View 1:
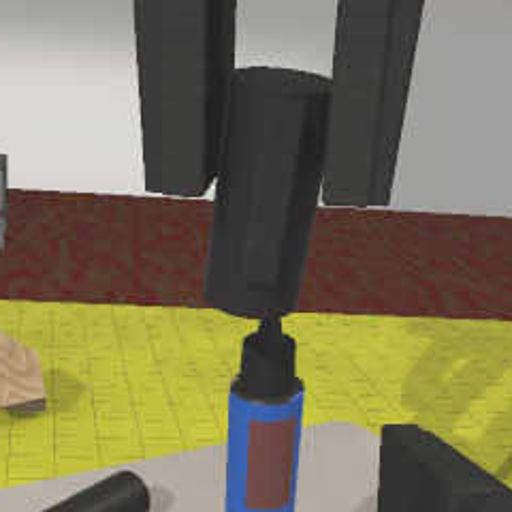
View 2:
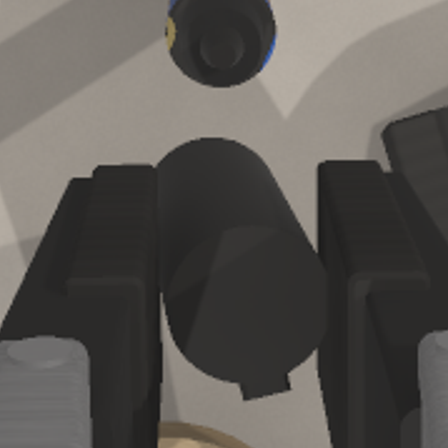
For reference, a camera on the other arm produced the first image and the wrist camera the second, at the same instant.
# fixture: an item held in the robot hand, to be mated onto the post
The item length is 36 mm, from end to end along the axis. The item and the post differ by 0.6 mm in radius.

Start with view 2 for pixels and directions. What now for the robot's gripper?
Swing the item's back end 6 degrees left, pivoting on its leading end. Shift the item 1.6 mm right and 16.0 mm up in the image. Then guide it straight on.
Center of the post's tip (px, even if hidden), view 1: (270, 313)
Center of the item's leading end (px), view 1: (250, 298)
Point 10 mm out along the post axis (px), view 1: (273, 264)
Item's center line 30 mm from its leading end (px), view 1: (278, 117)
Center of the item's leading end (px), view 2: (210, 202)
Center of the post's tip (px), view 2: (222, 56)
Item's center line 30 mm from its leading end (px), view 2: (242, 286)
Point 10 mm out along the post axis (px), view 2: (223, 72)
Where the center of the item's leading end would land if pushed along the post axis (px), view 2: (210, 179)
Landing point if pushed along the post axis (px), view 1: (247, 350)
